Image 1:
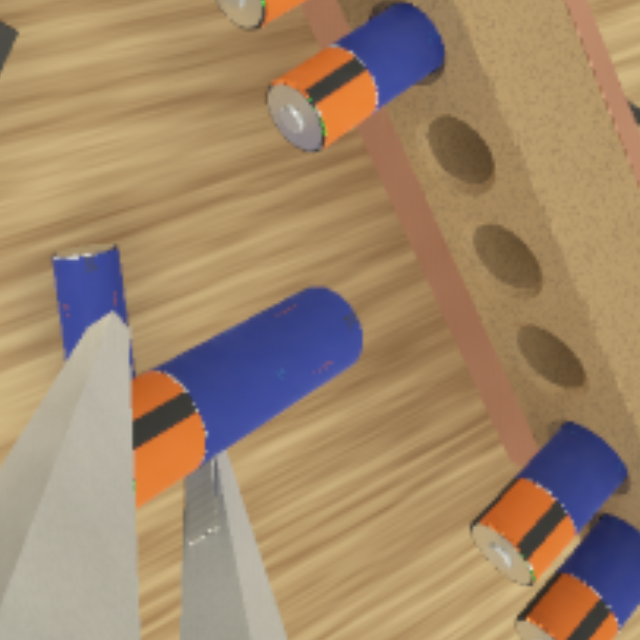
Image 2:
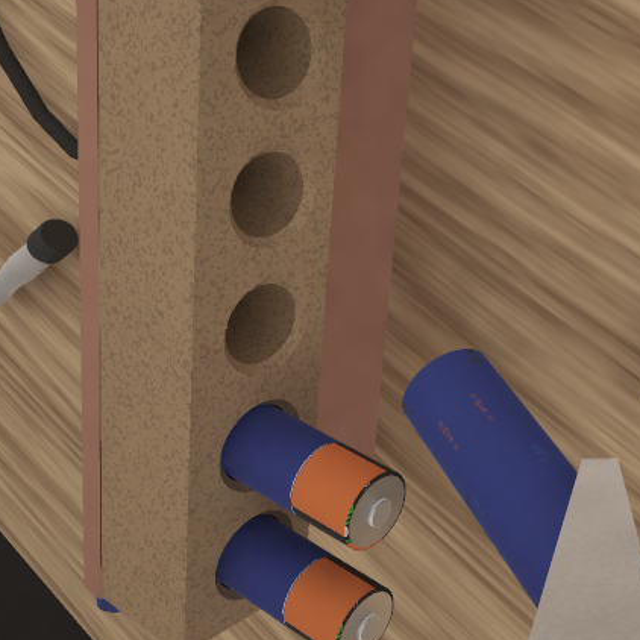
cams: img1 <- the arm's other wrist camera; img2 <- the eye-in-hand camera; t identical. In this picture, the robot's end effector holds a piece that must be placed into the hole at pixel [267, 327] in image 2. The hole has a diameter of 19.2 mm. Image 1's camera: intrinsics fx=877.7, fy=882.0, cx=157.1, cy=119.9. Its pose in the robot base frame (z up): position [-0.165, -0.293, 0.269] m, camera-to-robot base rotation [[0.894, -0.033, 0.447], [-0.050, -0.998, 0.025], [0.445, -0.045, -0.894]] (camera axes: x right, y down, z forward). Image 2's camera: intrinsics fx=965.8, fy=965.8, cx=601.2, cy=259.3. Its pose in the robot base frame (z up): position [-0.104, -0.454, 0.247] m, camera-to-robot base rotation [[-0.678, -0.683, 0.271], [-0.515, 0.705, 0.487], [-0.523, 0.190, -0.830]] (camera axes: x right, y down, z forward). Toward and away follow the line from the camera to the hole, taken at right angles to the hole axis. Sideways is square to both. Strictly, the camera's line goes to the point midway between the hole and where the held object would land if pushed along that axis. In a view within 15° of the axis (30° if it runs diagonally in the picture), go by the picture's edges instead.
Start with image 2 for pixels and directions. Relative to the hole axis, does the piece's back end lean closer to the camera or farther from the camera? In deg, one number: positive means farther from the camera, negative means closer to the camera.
-5

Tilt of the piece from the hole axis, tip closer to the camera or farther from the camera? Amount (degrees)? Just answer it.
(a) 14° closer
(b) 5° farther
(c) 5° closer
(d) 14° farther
b

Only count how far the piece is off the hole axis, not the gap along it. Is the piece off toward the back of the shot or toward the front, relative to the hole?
Toward the front

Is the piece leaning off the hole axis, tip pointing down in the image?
No
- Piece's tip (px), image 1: (327, 327)
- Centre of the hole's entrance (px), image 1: (454, 154)
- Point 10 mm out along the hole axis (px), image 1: (427, 175)
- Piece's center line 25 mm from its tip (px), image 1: (252, 371)
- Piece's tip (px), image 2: (445, 385)
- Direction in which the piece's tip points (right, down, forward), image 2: [-0.58, -0.58, 0.57]
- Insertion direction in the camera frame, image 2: [-0.84, -0.29, 0.46]
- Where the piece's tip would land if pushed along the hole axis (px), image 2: (244, 291)
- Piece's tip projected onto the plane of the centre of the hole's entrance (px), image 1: (491, 191)

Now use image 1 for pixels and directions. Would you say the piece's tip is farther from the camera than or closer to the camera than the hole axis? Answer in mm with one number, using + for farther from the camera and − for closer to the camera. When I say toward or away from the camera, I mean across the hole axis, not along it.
-1
